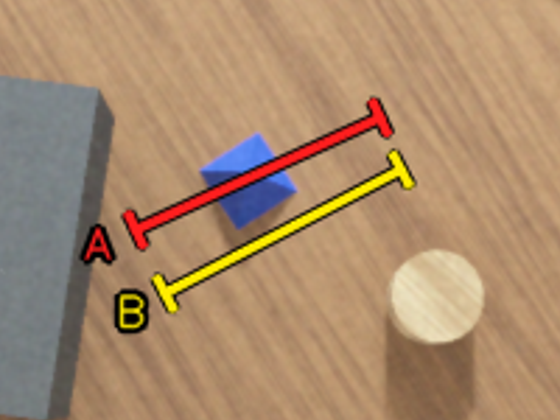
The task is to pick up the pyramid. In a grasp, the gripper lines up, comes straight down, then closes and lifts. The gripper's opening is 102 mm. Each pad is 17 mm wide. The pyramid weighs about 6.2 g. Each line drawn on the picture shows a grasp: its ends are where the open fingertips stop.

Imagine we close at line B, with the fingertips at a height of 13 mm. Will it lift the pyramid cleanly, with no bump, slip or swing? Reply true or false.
false
